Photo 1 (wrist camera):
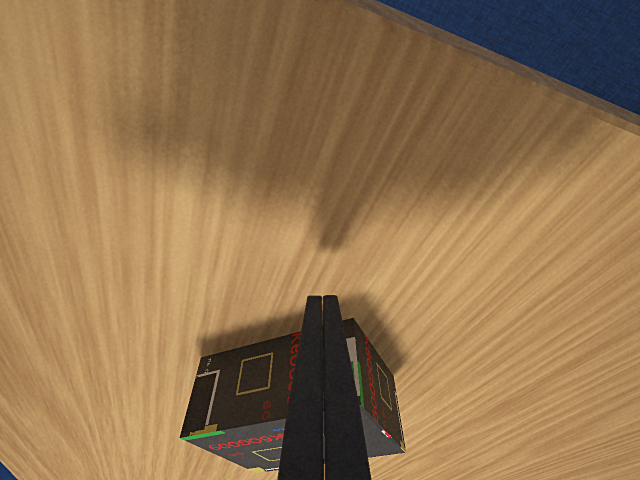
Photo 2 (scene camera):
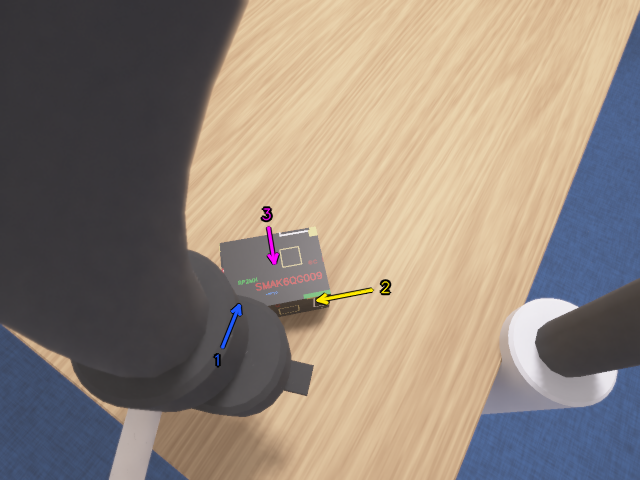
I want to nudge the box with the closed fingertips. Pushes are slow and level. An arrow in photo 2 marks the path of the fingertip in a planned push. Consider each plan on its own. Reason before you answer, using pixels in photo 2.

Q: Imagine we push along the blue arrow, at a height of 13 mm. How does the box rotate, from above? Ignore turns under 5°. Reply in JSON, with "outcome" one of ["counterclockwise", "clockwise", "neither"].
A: Center of mass: (275, 275)
Path: (222, 347) to (239, 305)
Looking along the push, its line passes 23 mm left of the center of mass.
Pushing on the left turns it clockwise.
Answer: {"outcome": "clockwise"}

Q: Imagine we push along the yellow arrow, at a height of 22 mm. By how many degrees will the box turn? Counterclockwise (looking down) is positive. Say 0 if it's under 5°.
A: Center of mass: (275, 275)
Path: (371, 290) to (318, 300)
Looking along the push, its line passes 31 mm left of the center of mass.
Pushing on the left turns it clockwise.
Answer: -11
